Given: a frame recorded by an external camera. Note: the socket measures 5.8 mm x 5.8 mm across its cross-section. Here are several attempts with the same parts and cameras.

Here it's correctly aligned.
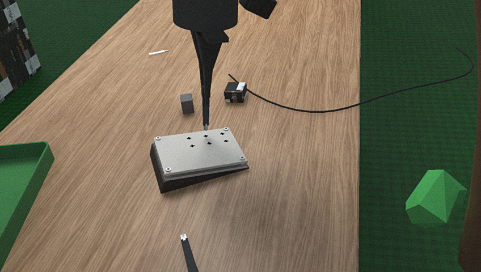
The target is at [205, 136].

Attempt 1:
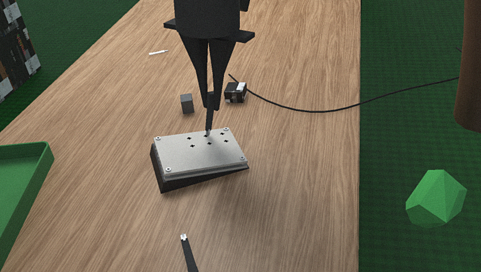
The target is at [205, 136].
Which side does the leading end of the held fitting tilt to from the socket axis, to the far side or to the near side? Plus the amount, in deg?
far side, 2°

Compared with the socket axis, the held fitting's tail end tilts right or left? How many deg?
right, 5°

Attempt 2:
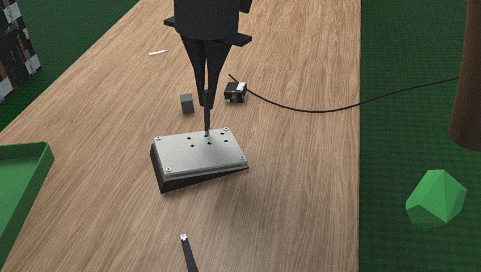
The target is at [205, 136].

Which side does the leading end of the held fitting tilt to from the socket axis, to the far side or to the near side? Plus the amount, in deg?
near side, 3°

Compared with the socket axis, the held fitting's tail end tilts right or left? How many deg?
left, 1°

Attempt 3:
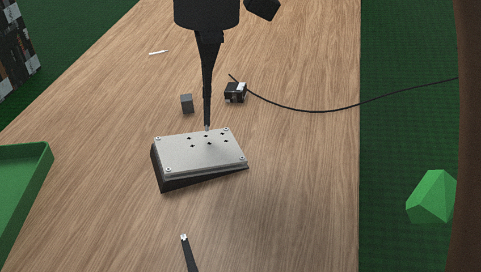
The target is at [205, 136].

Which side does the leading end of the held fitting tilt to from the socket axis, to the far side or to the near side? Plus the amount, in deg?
0°

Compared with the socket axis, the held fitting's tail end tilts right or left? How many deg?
0°
